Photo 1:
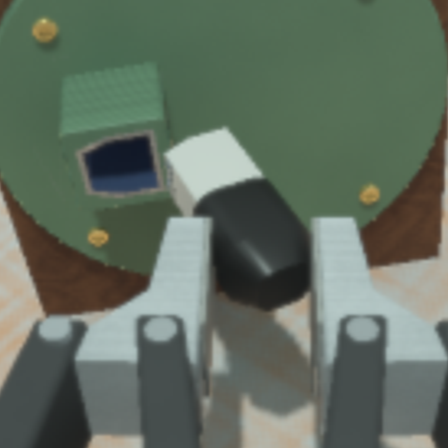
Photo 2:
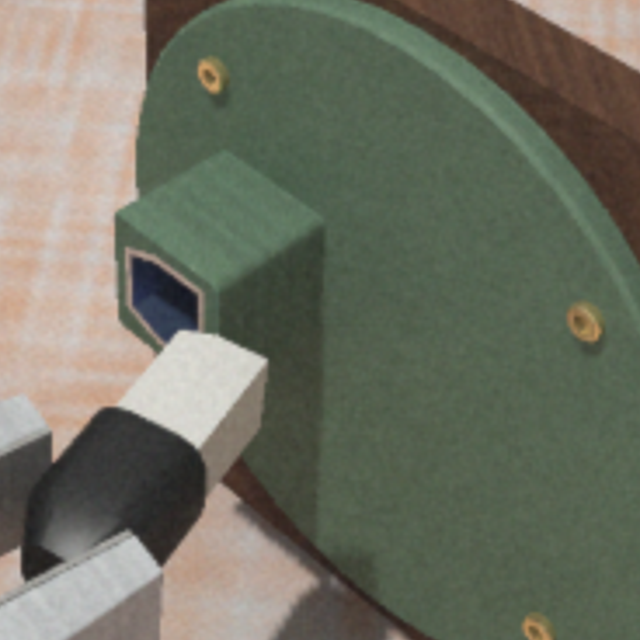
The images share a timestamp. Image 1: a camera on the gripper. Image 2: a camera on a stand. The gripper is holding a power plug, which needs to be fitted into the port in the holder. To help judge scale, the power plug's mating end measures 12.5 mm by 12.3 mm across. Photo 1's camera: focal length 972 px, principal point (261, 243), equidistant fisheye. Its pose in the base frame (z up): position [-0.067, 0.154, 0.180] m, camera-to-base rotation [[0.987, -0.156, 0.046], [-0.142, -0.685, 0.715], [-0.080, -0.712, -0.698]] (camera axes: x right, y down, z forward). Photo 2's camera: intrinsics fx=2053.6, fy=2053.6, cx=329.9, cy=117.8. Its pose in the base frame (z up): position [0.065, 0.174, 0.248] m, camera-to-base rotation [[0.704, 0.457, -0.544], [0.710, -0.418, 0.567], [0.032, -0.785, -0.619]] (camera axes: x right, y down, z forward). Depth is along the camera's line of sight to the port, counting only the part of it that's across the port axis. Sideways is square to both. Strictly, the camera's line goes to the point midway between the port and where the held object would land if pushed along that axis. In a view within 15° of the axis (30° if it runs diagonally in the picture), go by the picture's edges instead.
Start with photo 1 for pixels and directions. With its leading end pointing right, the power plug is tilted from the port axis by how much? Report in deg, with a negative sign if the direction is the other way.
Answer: -18
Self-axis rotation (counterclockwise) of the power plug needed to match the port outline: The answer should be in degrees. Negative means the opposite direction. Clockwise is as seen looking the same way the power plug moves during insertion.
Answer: 5
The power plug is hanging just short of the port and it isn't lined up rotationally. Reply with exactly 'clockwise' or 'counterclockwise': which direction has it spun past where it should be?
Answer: clockwise
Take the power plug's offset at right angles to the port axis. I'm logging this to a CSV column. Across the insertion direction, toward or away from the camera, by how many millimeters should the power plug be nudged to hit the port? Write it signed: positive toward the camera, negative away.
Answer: -2
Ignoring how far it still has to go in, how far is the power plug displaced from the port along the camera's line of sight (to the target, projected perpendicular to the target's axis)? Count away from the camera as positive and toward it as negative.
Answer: -2 mm
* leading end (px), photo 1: (196, 162)
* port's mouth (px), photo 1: (120, 166)
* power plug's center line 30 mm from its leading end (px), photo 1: (266, 261)
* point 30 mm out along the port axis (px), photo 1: (126, 277)
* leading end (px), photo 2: (221, 372)
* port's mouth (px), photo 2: (164, 305)
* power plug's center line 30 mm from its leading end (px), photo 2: (90, 537)
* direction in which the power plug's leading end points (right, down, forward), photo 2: [0.46, -0.54, 0.70]
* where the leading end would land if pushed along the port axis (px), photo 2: (240, 360)
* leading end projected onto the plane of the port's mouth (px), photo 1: (194, 151)
